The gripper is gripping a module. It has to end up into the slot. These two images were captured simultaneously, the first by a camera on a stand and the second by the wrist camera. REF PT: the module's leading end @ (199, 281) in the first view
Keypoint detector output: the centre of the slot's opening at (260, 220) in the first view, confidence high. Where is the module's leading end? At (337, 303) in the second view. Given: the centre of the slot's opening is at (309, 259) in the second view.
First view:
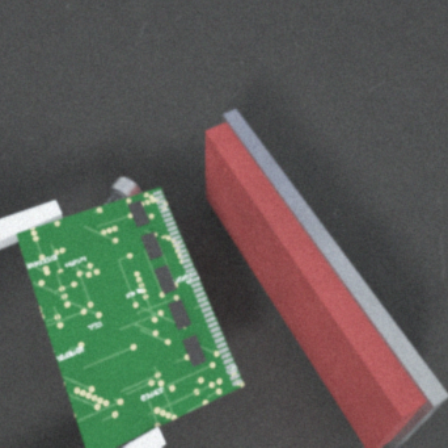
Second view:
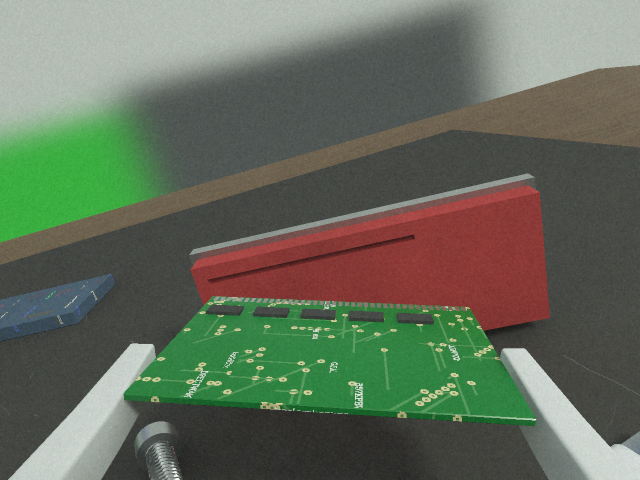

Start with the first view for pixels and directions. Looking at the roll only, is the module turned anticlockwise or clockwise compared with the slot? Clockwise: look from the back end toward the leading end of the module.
Clockwise

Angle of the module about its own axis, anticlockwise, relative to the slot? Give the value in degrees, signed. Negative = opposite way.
-14

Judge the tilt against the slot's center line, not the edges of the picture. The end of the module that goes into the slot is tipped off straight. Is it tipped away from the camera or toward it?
away

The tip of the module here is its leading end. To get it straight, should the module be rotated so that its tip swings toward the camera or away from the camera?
Toward the camera

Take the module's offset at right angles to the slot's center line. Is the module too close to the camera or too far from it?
Too close

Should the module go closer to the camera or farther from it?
Farther

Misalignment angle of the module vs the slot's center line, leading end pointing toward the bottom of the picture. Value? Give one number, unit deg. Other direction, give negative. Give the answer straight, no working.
5

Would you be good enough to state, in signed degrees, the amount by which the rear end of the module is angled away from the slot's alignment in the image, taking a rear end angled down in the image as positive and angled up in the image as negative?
-5°
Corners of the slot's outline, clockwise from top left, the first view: (213, 150), (315, 300), (314, 303), (213, 152)
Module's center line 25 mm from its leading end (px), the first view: (139, 304)
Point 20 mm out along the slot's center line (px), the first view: (216, 241)
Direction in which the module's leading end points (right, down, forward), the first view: [0.88, -0.26, 0.40]
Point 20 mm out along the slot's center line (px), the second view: (306, 282)
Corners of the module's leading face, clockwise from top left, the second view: (218, 296), (462, 306), (462, 311), (218, 300)
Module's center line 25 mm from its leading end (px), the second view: (332, 337)
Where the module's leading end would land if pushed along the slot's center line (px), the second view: (336, 263)
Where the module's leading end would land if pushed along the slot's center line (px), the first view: (272, 244)
